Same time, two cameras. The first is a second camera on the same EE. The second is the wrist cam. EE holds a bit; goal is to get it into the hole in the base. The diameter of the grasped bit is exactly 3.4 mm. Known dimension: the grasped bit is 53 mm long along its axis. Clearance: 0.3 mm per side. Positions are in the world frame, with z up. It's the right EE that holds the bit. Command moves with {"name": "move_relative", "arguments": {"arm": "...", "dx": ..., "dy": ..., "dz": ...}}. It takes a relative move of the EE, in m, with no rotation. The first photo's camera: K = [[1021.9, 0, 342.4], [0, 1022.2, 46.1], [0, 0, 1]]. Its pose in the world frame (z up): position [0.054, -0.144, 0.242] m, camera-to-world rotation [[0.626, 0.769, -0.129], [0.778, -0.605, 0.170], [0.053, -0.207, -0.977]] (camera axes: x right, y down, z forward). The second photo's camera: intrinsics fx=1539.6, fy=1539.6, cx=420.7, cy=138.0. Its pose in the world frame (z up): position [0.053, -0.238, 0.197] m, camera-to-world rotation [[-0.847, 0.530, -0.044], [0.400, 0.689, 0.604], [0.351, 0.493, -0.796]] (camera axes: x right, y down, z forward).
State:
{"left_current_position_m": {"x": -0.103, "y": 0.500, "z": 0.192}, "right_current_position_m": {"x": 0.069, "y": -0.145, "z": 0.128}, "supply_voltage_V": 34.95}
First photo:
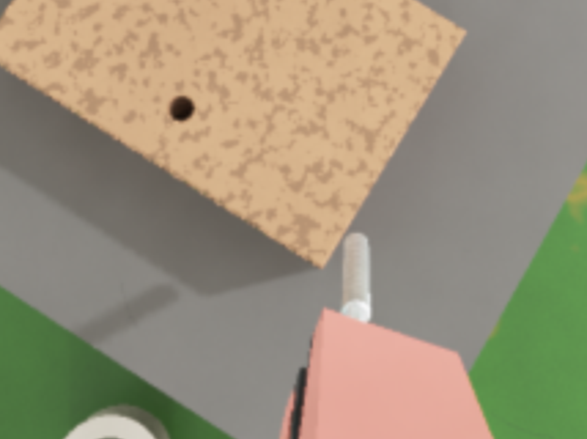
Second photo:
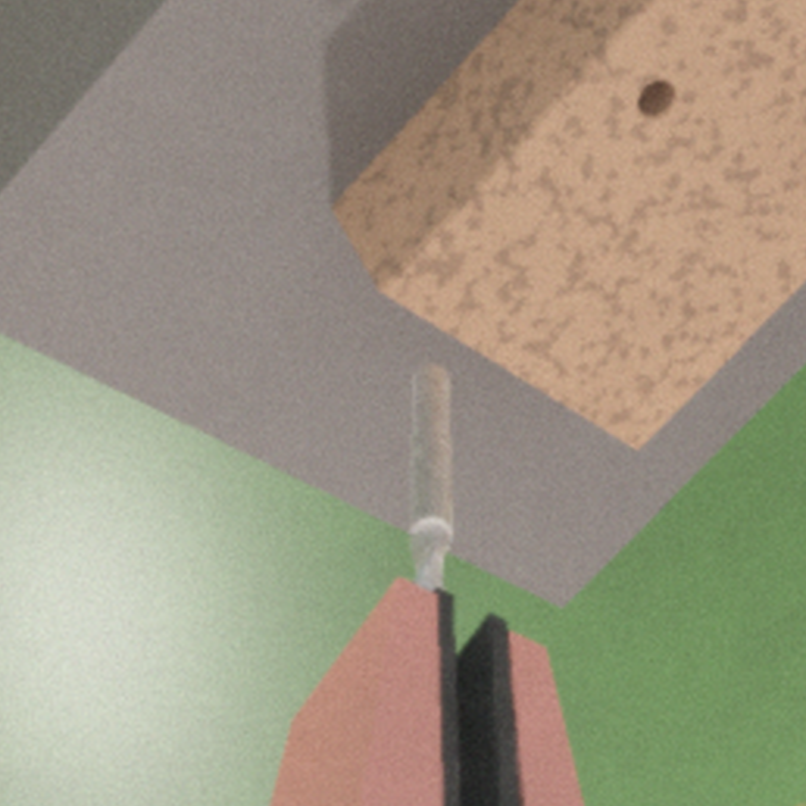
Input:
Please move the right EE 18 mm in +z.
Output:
{"name": "move_relative", "arguments": {"arm": "right", "dx": 0.000, "dy": 0.000, "dz": 0.018}}

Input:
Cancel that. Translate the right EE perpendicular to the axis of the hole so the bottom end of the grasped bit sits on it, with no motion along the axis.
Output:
{"name": "move_relative", "arguments": {"arm": "right", "dx": -0.032, "dy": -0.008, "dz": 0.000}}
